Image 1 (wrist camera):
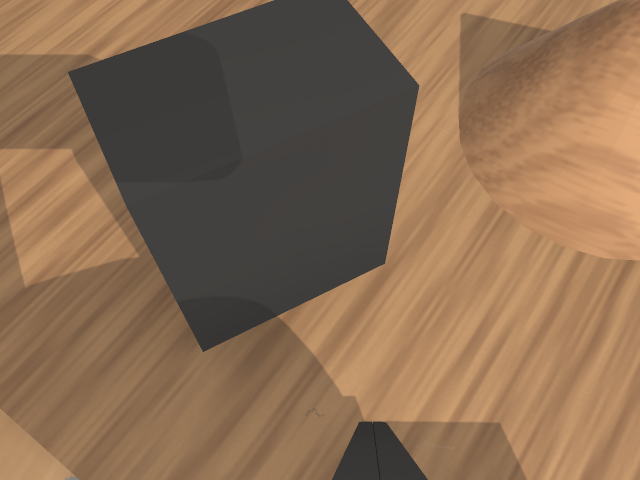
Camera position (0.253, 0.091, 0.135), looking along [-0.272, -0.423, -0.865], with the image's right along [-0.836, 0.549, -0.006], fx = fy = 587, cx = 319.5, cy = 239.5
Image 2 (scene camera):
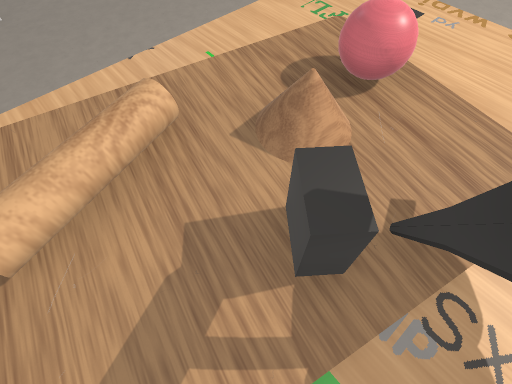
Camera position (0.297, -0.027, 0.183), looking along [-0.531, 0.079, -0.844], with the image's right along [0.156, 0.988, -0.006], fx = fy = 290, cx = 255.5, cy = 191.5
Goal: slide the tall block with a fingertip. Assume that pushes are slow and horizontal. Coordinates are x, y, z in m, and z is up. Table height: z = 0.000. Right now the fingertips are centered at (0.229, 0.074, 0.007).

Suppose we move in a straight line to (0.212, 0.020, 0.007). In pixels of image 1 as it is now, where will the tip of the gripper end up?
(303, 213)

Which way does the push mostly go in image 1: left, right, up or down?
up

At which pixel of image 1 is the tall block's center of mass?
(259, 187)

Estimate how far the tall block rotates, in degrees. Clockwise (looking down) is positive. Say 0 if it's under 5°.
-34
